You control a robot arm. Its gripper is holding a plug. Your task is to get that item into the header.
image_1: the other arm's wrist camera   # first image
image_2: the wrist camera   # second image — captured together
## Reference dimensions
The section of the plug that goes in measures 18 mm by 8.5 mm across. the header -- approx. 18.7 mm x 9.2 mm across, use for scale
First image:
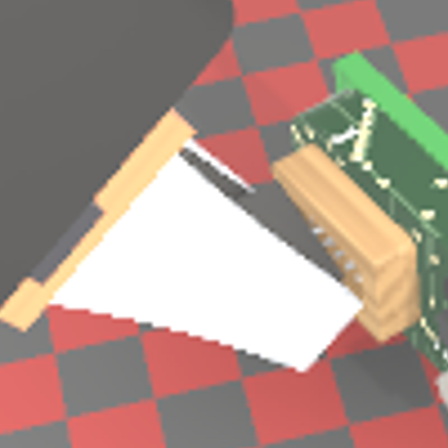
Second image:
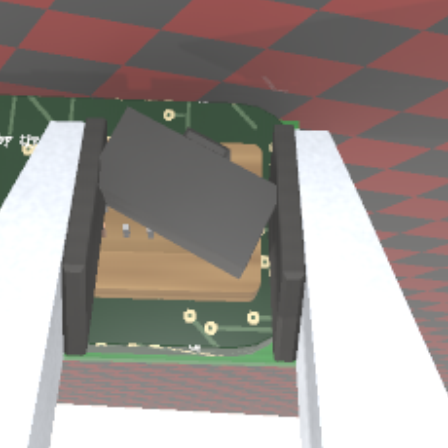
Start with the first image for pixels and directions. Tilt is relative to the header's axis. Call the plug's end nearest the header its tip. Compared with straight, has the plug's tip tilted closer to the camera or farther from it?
Farther from the camera.

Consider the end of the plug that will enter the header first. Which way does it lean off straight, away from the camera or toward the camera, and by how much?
Away from the camera, 4°

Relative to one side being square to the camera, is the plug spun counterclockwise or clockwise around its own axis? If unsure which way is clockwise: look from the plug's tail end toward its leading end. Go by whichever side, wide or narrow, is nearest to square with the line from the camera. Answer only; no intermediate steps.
Counterclockwise

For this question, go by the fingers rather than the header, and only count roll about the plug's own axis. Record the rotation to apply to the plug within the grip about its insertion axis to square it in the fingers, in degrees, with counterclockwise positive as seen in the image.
+26°

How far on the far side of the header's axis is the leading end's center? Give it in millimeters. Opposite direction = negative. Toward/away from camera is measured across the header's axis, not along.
+3.3

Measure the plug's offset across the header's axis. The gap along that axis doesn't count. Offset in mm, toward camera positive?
-3.3 mm

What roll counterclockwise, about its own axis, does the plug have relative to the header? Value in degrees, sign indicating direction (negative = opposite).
-26

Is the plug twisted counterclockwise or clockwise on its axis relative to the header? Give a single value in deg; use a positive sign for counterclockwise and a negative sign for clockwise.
-26
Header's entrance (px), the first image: (326,253)
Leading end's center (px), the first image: (305,238)
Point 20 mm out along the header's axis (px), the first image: (212,316)
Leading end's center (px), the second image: (189,209)
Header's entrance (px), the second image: (150,212)
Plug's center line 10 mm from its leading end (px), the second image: (186,193)
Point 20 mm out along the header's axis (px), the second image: (147,169)
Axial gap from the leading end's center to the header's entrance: 0.6 mm
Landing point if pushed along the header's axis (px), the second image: (189,210)
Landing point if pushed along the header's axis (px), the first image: (308,236)
